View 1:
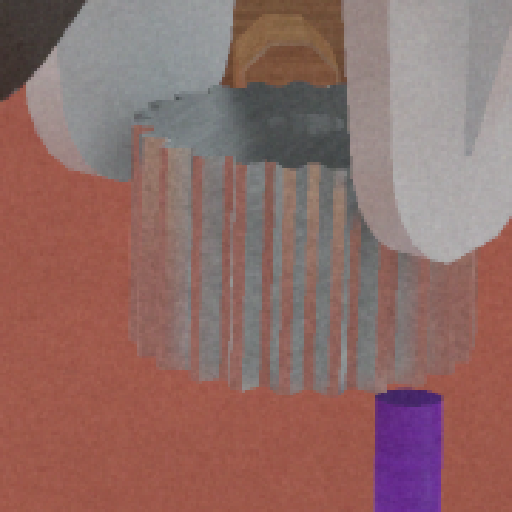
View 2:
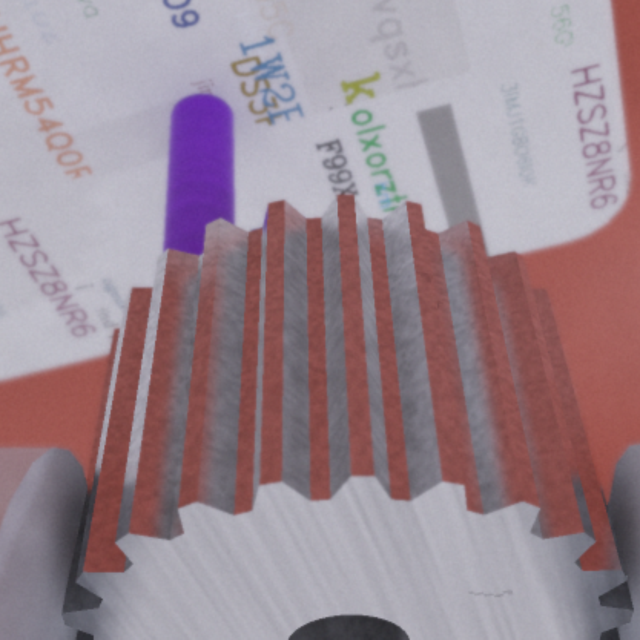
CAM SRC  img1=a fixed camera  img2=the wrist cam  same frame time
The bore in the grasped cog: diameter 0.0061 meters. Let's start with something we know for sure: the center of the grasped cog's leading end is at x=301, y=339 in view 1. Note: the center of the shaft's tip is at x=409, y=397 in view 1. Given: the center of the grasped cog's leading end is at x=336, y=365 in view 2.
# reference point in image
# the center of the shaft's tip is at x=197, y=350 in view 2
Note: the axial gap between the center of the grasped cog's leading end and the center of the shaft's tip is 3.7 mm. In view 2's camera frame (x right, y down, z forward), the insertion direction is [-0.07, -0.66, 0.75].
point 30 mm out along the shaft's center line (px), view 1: x=416, y=20
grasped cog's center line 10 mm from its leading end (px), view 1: x=304, y=218
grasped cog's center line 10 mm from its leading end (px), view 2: x=342, y=506
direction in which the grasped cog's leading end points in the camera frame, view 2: [-0.02, -0.62, 0.78]
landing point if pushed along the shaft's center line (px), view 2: x=331, y=319
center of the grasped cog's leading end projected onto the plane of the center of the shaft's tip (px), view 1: x=300, y=384

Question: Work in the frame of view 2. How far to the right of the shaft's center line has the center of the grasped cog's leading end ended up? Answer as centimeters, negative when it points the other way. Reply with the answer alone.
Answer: 0.88

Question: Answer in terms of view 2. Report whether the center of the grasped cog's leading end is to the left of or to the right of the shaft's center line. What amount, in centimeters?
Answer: 0.88 cm right

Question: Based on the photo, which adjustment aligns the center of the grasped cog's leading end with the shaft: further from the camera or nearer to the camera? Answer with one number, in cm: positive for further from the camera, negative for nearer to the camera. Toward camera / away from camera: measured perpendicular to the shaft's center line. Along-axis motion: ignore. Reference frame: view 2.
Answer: 0.24

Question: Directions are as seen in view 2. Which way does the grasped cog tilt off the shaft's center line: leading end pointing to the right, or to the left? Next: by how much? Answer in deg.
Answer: 3 degrees right

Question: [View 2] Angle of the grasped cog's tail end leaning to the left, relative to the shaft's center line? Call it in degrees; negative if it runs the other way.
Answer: 3

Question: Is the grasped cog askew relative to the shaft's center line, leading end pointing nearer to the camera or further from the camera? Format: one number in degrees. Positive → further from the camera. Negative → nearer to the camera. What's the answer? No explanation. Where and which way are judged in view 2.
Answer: 3

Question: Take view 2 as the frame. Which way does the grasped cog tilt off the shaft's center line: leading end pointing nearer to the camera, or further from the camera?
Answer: further

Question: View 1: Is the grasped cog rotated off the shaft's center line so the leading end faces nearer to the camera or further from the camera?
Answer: further

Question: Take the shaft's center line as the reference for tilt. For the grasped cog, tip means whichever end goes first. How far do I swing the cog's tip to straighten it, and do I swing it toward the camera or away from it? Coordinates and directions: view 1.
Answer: 4°, toward the camera
